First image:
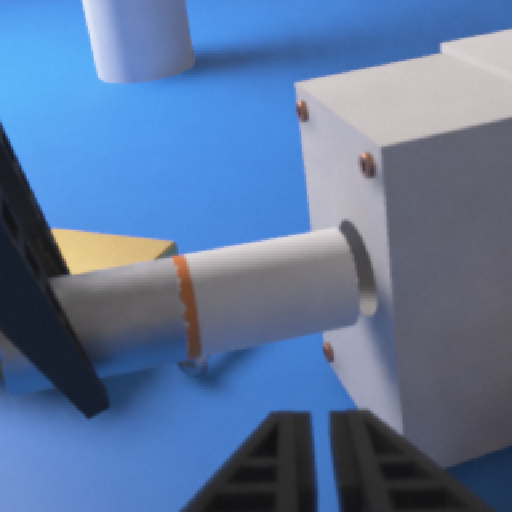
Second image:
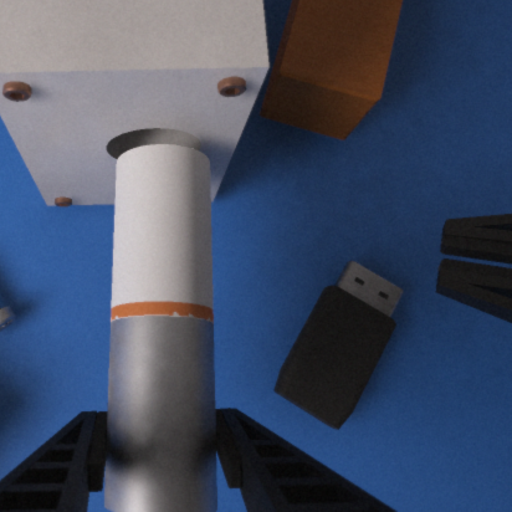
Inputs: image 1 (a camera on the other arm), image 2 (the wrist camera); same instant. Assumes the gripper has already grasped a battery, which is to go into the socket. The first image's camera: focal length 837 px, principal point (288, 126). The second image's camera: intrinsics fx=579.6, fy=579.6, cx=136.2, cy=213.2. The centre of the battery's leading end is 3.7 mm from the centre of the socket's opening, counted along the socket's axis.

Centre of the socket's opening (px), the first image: (356, 267)
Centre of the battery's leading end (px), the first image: (344, 276)
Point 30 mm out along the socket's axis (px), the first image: (223, 303)
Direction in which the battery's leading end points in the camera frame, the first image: [0.96, -0.14, 0.24]
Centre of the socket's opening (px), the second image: (153, 148)
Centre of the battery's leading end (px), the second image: (163, 163)
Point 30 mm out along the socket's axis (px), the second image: (157, 279)
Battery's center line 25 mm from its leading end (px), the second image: (162, 271)
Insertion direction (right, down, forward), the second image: [-0.02, -0.96, 0.28]
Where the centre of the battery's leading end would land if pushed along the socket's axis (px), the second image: (162, 147)
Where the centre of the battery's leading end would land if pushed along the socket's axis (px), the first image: (360, 272)
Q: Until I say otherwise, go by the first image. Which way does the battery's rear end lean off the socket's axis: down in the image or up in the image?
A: Up
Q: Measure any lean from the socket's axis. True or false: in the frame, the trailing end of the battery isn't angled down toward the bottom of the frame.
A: True
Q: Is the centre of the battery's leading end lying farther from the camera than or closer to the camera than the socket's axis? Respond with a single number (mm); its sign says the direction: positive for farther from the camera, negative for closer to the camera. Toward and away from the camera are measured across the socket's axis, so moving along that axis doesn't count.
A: -2
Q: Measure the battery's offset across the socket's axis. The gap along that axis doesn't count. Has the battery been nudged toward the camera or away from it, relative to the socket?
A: Toward it
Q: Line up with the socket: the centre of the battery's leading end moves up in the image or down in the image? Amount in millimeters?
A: 1 mm up
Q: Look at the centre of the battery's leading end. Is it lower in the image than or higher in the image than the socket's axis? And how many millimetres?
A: 1 mm lower
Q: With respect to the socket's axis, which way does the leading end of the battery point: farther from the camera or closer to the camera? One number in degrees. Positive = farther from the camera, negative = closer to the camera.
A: -1
